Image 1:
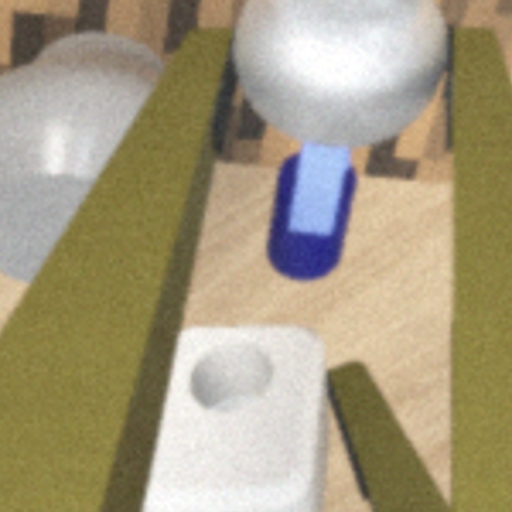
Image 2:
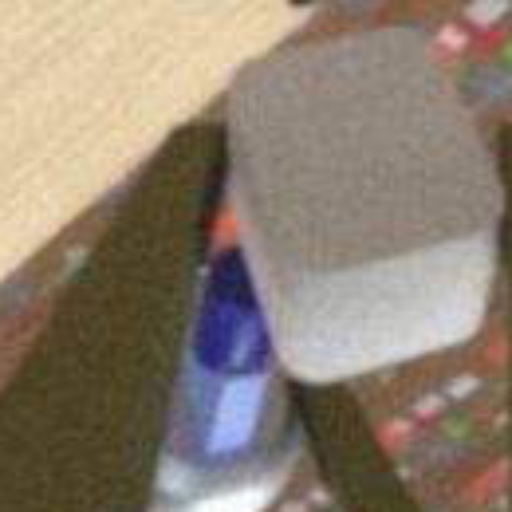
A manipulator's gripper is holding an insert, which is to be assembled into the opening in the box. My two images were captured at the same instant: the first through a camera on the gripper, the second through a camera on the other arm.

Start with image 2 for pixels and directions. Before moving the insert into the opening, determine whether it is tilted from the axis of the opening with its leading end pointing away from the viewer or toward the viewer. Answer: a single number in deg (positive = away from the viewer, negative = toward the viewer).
3.1

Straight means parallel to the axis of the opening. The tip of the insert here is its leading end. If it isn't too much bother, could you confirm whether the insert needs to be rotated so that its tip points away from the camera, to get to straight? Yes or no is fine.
No

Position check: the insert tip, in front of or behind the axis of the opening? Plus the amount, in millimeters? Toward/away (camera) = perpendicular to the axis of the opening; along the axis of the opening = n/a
4.8 mm behind

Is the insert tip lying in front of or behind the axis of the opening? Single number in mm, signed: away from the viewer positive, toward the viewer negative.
4.8

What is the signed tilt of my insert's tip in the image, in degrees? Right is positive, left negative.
9.5°

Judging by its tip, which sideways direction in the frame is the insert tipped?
Right
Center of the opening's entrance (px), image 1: (231, 376)
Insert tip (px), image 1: (303, 252)
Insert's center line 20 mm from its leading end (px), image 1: (321, 156)
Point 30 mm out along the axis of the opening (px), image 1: (215, 236)
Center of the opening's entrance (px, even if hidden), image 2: (349, 231)
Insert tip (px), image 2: (248, 275)
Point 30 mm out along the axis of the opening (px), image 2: (340, 352)
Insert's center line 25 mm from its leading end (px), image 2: (221, 376)
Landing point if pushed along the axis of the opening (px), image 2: (247, 200)
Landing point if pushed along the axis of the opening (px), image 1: (308, 329)
